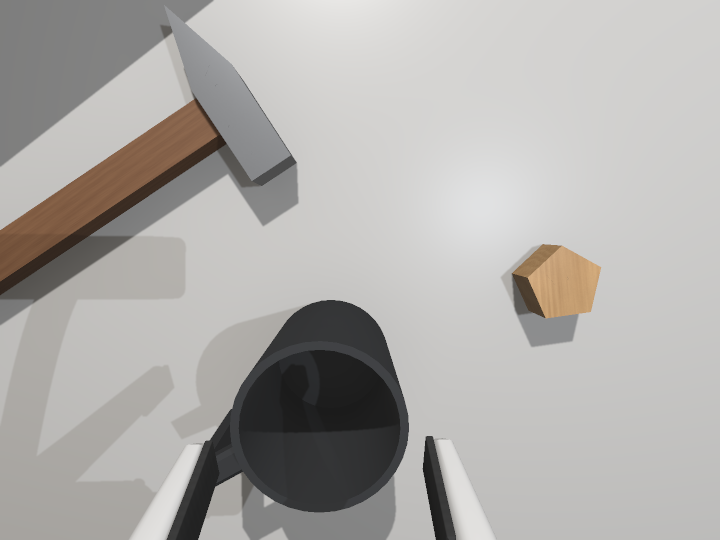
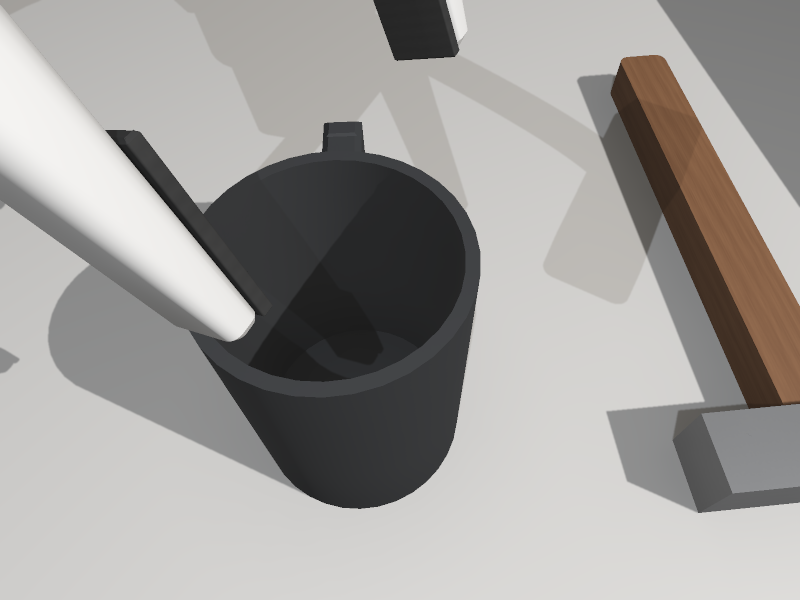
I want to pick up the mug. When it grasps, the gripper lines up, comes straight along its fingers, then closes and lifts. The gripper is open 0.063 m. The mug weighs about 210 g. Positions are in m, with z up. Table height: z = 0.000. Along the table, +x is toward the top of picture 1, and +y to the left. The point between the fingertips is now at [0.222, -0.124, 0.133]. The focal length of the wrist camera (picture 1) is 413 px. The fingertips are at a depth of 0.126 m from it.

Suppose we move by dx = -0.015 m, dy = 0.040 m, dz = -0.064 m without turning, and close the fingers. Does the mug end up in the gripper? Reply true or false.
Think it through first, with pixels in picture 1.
Open fingertips: [175, 412] and [312, 409]
Their height above the table: 0.069 m
Way in: clear.
The fingers overlap it by 0.030 m from their tips.
Width at the pads: 0.007 m
Once gripped, the pads press on it about 5° from head-on.
Weight: about 210 g
Center of mass: [316, 385]
The pads can hold that.
Answer: true

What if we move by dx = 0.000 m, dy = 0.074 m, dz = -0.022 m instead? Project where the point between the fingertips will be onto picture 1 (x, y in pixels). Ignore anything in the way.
[115, 422]
